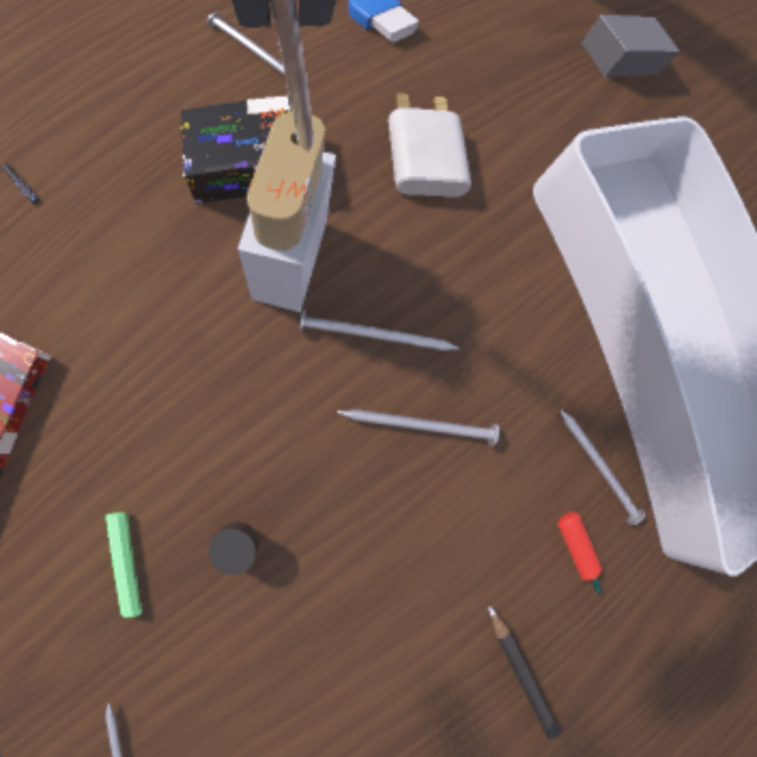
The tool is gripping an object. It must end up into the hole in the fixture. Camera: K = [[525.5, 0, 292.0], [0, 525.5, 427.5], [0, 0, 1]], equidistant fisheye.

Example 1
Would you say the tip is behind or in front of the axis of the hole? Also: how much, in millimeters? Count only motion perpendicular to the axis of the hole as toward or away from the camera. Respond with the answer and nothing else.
In front, 8.8 mm

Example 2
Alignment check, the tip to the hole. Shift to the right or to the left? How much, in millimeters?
Left, 3.2 mm

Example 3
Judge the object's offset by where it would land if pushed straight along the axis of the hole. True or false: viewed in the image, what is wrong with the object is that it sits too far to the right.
True

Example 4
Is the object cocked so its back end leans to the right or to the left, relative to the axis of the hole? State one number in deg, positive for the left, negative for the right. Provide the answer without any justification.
+5

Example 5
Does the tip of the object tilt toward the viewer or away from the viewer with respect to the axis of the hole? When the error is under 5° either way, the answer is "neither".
neither

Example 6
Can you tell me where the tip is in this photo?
(307, 151)

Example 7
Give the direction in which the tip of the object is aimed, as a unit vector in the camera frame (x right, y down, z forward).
[0.10, -0.02, 1.00]

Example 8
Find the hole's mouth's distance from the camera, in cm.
18.8 cm

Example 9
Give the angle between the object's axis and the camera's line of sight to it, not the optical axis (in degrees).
29°

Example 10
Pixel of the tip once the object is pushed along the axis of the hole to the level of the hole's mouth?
(307, 159)

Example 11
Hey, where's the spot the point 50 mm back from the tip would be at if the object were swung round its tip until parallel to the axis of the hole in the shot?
(312, 50)

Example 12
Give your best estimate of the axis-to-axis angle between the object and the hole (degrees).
6°
